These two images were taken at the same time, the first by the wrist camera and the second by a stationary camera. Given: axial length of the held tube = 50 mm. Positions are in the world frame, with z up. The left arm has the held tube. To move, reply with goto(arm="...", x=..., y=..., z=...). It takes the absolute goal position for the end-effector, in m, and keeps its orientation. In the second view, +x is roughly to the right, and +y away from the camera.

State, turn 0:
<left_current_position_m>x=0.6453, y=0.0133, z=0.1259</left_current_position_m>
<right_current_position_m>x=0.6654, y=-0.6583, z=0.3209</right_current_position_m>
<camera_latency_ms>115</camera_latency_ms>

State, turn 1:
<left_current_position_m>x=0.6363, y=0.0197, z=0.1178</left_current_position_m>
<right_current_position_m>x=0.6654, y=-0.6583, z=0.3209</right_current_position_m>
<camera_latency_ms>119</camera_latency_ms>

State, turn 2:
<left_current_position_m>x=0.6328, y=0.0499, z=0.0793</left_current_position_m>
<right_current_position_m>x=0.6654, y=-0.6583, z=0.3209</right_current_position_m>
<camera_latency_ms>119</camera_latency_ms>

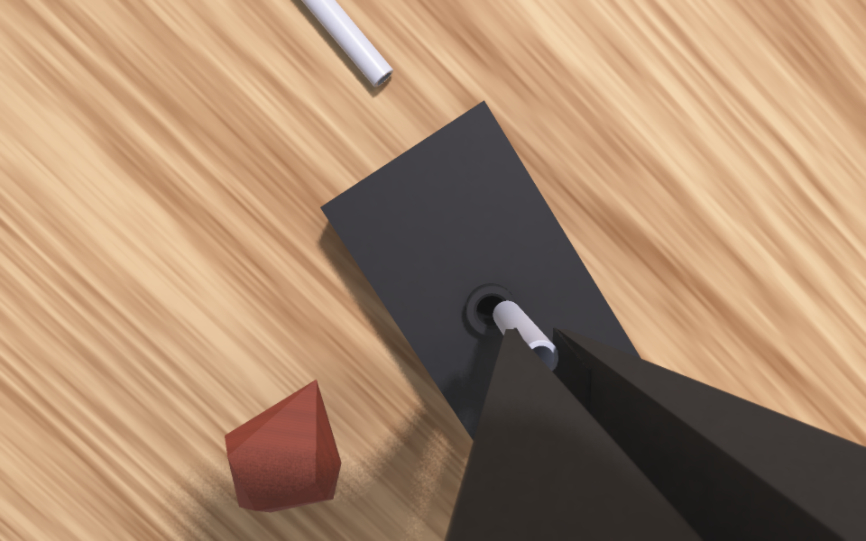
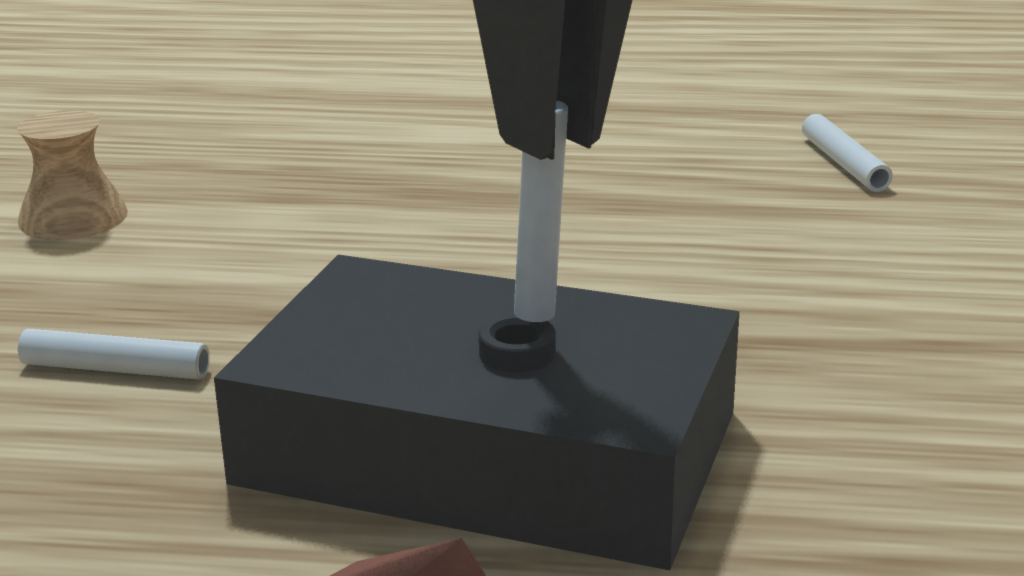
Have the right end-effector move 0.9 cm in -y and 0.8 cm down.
goto(arm="right", x=0.6654, y=-0.6673, z=0.3129)
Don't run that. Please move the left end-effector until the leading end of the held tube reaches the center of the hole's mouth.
goto(arm="left", x=0.6285, y=0.0477, z=0.0761)
